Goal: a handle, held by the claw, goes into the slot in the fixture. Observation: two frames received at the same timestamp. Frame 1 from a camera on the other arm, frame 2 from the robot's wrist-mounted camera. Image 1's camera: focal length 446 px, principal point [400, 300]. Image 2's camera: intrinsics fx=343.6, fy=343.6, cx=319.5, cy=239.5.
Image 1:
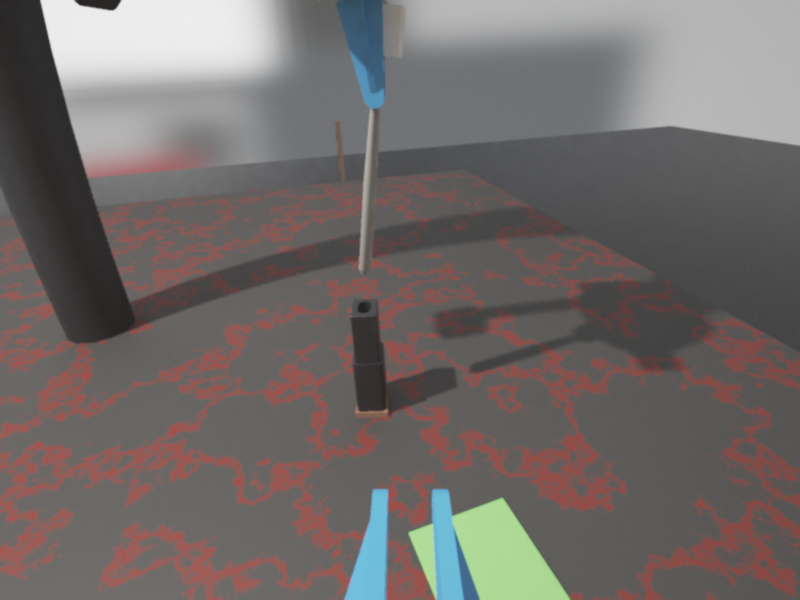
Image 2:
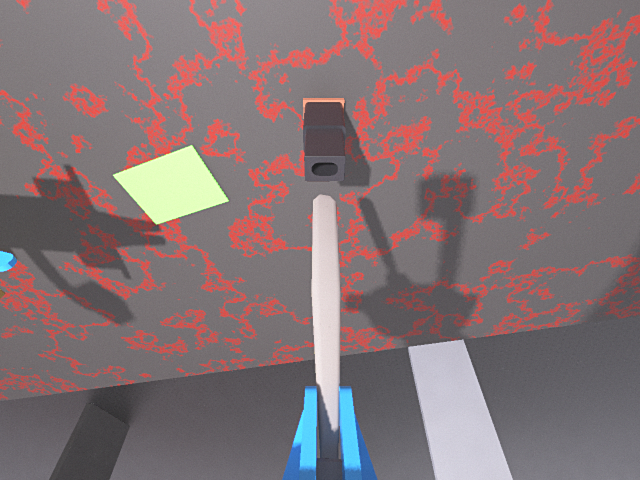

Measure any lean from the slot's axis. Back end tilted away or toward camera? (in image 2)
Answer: away
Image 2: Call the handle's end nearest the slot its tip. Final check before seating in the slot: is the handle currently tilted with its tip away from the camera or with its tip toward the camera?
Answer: It is tilted with its tip 8° toward the camera.
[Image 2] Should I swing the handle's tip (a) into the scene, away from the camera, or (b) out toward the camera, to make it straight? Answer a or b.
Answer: a
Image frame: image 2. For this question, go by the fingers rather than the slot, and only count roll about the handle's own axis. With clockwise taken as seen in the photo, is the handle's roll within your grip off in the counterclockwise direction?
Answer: No
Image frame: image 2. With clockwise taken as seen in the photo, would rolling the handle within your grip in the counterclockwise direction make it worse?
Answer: No
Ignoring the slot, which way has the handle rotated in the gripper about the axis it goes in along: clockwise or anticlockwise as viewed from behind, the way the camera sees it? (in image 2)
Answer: clockwise
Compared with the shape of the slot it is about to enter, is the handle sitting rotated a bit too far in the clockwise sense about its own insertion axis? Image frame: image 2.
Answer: Yes
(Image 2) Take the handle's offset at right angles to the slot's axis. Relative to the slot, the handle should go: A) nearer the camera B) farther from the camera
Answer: A
